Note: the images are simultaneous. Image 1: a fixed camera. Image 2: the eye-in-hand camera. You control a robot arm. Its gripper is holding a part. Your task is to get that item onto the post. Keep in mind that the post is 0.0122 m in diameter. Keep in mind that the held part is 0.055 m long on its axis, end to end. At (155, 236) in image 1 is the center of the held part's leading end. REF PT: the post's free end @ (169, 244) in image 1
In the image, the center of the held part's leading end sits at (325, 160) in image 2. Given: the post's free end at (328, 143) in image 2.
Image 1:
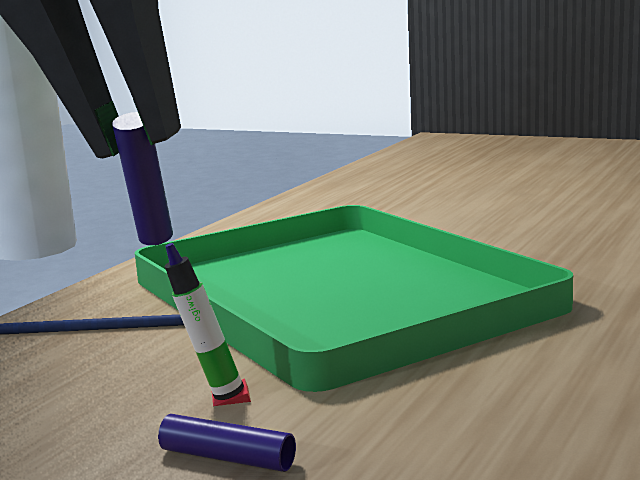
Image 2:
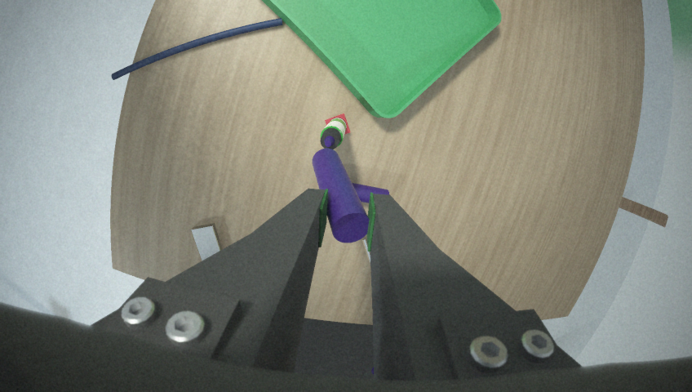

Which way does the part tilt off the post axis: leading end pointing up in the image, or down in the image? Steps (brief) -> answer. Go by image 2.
Leading end at (325, 160)
50 mm back along its center line: (348, 219)
If it were straight, that would be at (310, 195)
The difference has a component of 27.7 px down in the image
At about 2.42 px/mm, that's 27.7 / 2.42 = 11.4 mm
Its back end leans asin(11.4 / 50) = 13° that way, so its leading end points up in the image
Final answer: Up
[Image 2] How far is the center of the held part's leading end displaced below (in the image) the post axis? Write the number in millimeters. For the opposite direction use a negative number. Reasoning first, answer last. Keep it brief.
Leading end at (325, 160), post at (328, 143)
Gap along the axis ≈ 7.5 mm
Pushed straight on, it lands at (327, 157)
Its miss has a component of 13.5 px down in the image
Scale that way ≈ 1.74 px/mm
Offset = 13.5 / 1.74 = 7.8 mm
Final answer: 7.8
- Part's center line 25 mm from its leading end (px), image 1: (145, 186)
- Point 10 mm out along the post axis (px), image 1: (160, 224)
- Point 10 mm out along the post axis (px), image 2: (326, 147)
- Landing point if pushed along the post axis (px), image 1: (162, 251)
